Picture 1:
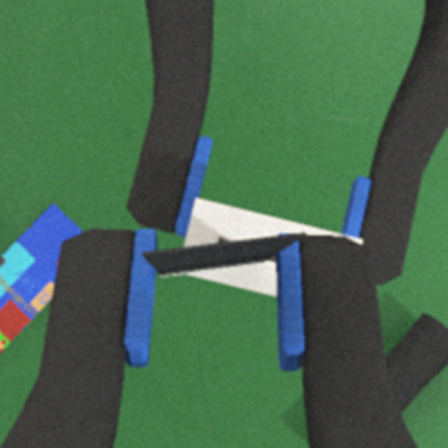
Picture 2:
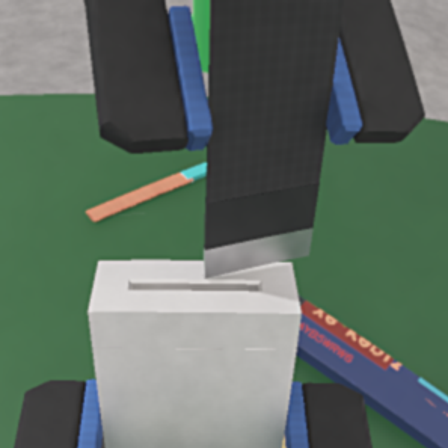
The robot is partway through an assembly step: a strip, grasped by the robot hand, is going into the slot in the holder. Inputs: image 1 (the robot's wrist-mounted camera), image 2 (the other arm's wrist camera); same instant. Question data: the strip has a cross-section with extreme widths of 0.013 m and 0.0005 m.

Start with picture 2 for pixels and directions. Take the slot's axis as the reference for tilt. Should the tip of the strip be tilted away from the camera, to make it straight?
No

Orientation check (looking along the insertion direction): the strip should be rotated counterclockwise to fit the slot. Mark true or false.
False

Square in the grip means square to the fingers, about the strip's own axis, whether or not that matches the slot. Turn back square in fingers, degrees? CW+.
+9°

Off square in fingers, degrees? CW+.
-9°

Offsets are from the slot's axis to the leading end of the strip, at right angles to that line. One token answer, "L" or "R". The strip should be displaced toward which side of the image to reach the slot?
L

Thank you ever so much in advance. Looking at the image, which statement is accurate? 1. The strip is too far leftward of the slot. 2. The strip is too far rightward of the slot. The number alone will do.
2

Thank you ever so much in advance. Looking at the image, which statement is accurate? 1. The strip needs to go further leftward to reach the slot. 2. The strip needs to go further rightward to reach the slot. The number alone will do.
1

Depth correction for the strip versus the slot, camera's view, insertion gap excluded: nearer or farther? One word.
nearer
